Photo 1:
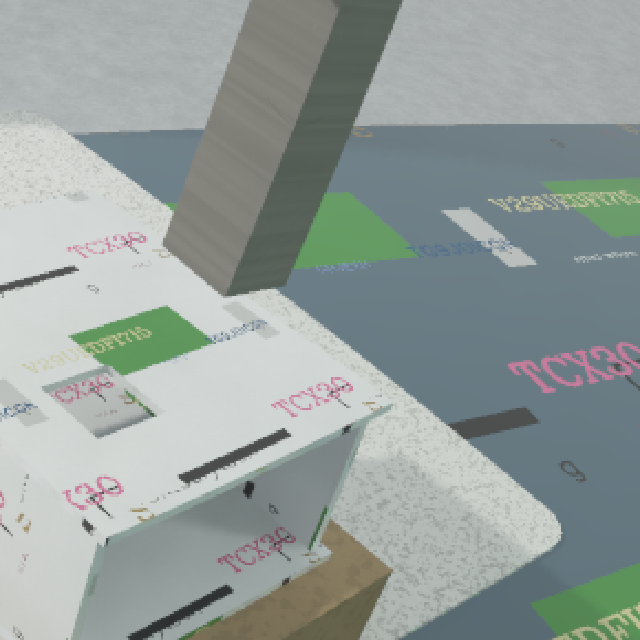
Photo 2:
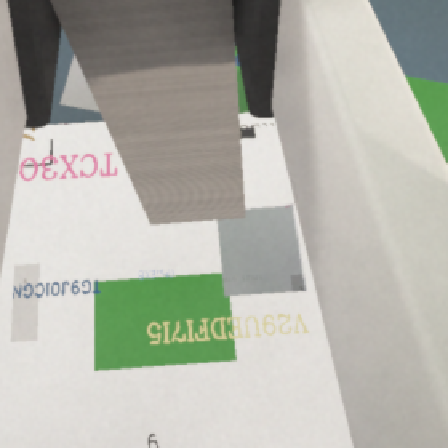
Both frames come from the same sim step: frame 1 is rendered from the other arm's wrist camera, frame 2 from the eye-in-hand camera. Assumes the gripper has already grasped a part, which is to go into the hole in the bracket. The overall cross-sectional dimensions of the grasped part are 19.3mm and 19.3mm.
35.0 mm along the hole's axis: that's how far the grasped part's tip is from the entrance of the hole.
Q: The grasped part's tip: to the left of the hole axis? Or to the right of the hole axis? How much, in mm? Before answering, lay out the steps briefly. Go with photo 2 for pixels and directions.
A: Lower end at (194, 173), hole at (260, 248)
Gap along the axis ≈ 35.0 mm
Pushed straight in, it lands at (189, 211)
Its miss has a component of 69.1 px to the left
Scale that way ≈ 4.03 px/mm
Offset = 69.1 / 4.03 = 17.1 mm
=> Left, 17.1 mm

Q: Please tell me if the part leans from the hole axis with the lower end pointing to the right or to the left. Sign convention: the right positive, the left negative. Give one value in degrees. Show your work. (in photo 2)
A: Lower end at (194, 173)
50 mm back along its center line: (170, 65)
If it were straight, that would be at (207, 83)
The difference has a component of 36.9 px to the left
At about 6.52 px/mm, that's 36.9 / 6.52 = 5.7 mm
Its rear end leans asin(5.7 / 50) = 7° that way, so its lower end points to the right
=> +7

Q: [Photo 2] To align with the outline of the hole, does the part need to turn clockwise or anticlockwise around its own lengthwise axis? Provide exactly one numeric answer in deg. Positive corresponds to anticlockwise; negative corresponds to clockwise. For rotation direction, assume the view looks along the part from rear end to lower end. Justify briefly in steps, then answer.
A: Across its lower end, its midline runs from (149, 177) to (240, 170)
Matched to the hole, that would run from (149, 178) to (240, 169)
So it's rolled about 1° clockwise
=> +1

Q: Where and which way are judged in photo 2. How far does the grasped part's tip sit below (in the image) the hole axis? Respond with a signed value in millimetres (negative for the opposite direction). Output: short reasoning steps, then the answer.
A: Lower end at (194, 173), hole at (260, 248)
Gap along the axis ≈ 35.0 mm
Pushed straight in, it lands at (189, 211)
Its miss has a component of 36.6 px toward the top of the picture
Scale that way ≈ 4.33 px/mm
Offset = 36.6 / 4.33 = 8.5 mm
=> -8.5

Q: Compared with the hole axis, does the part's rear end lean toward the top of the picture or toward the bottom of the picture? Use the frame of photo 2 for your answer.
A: Up

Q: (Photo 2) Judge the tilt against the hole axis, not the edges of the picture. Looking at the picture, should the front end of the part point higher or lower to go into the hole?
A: higher
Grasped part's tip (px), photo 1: (223, 266)
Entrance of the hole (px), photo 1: (103, 399)
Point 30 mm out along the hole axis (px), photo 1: (130, 282)
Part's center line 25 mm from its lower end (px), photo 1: (266, 160)
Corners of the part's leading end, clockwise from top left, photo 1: (161, 246), (222, 237), (284, 287), (223, 298)
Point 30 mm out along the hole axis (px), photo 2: (276, 221)
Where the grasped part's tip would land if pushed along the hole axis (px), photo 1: (186, 402)
